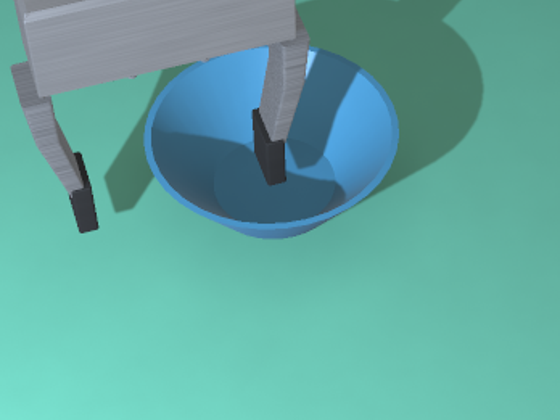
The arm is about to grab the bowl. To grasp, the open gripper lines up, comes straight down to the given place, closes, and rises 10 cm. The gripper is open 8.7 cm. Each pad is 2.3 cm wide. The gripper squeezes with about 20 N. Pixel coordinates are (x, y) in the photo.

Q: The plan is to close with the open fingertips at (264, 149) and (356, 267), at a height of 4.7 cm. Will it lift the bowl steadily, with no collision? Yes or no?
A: No
